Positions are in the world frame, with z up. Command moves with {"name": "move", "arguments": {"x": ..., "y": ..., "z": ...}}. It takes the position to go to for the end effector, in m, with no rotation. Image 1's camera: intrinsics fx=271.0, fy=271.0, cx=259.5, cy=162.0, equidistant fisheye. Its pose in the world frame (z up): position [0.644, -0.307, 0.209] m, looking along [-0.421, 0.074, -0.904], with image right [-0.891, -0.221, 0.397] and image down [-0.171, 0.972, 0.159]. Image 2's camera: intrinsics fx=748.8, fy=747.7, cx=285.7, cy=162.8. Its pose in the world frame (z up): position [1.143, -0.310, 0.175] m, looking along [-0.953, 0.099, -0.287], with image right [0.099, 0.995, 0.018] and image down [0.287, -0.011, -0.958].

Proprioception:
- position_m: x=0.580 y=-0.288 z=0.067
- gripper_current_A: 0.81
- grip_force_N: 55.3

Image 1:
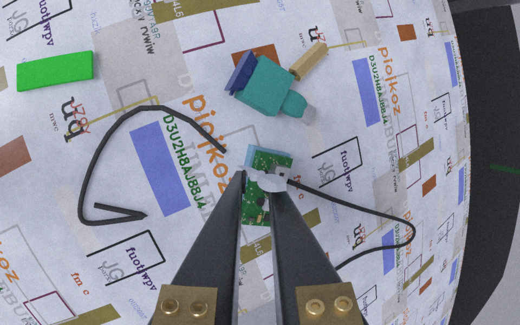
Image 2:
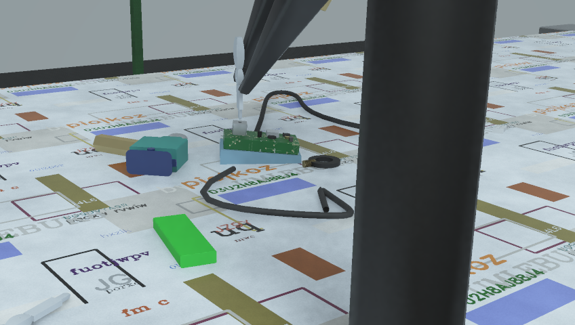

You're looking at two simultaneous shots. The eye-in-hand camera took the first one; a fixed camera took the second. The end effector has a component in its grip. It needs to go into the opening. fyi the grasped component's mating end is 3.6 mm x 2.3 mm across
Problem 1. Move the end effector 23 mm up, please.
{"name": "move", "arguments": {"x": 0.580, "y": -0.288, "z": 0.090}}
